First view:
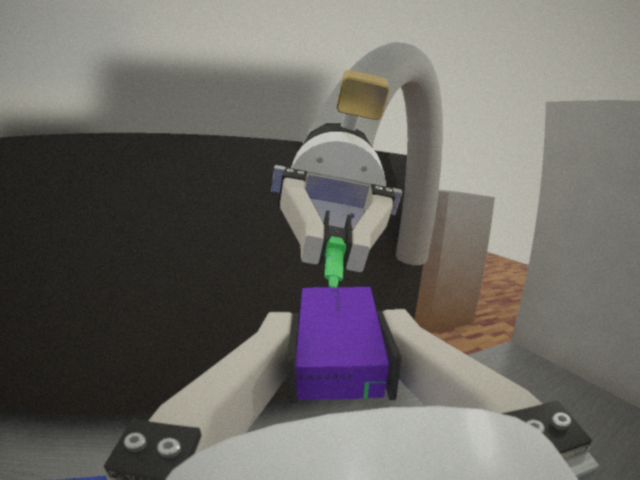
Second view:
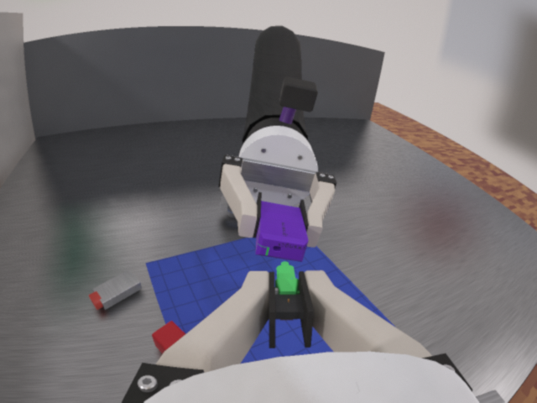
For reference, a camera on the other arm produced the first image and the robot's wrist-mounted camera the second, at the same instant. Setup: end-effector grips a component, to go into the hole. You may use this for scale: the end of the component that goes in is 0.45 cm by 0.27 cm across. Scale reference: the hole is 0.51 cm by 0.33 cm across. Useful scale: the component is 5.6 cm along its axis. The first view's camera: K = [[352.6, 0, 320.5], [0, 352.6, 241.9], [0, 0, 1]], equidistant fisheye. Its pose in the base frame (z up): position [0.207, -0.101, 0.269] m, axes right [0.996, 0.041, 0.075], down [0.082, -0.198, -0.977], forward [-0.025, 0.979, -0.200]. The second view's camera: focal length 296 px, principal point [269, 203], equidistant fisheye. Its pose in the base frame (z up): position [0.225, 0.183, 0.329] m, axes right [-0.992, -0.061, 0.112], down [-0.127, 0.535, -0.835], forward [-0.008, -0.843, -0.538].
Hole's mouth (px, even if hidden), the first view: [342, 299]
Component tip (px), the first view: [333, 287]
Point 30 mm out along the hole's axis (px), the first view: [339, 269]
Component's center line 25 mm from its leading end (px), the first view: [334, 257]
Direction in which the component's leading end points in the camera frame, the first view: [-0.06, 0.54, -0.84]
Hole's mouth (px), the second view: [277, 248]
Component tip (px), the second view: [284, 262]
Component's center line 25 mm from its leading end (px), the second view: [286, 282]
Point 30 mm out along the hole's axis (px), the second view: [279, 278]
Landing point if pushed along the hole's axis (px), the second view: [283, 251]
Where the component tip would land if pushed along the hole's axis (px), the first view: [333, 301]
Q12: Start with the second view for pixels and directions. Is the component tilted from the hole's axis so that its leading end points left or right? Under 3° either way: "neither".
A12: neither
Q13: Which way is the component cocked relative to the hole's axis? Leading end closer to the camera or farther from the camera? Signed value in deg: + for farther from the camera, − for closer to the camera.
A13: 11
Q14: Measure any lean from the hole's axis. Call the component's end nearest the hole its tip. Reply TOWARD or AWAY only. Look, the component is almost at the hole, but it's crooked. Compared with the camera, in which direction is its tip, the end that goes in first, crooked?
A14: AWAY
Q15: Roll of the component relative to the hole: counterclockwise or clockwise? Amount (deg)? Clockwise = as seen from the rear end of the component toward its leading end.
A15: Hard to tell from this view: probably between 8° counterclockwise and 36° counterclockwise. A closer look or another angle would help.
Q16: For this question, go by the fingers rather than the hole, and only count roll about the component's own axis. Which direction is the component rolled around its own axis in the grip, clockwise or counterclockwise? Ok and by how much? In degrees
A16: Hard to tell from this view: somewhere between 10° clockwise and 17° counterclockwise. I'd look again from closer, or from another side.
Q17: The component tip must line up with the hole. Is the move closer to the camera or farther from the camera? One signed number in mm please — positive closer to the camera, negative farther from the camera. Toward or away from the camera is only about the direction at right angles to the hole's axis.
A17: 2
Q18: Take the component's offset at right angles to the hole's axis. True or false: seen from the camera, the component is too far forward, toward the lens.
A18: False
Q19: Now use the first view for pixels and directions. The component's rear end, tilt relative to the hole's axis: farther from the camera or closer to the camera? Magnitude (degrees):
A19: 10° closer
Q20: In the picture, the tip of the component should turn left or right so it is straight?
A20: right
